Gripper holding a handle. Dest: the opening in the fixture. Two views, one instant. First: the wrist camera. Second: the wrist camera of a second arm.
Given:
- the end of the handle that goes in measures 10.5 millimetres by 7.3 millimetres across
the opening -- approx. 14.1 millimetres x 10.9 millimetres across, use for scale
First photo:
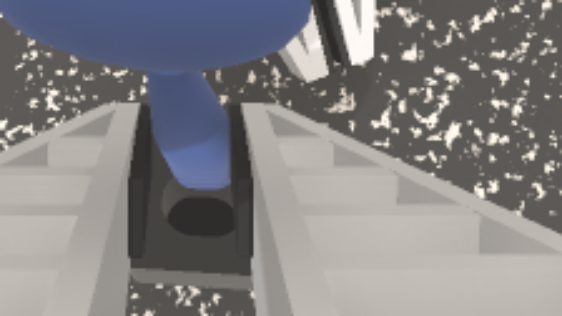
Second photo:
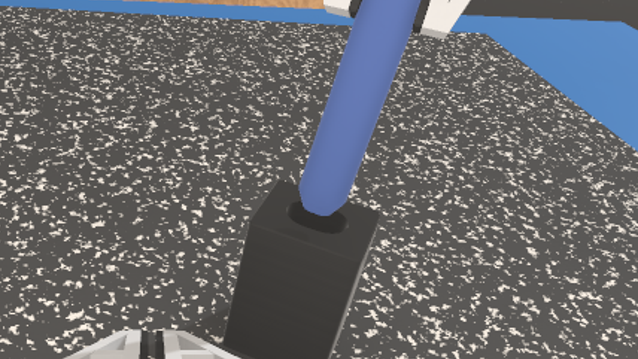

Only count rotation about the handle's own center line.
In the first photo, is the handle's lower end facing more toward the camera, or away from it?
away
